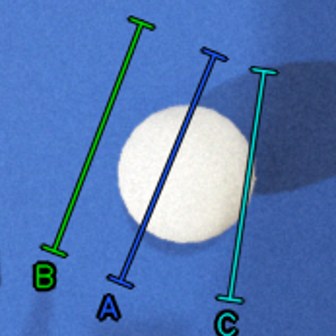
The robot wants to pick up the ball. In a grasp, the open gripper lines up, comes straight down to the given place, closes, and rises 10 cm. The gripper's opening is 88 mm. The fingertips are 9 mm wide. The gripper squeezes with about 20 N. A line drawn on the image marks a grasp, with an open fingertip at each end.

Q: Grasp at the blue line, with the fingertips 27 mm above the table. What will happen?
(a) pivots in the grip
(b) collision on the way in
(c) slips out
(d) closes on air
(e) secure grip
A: e
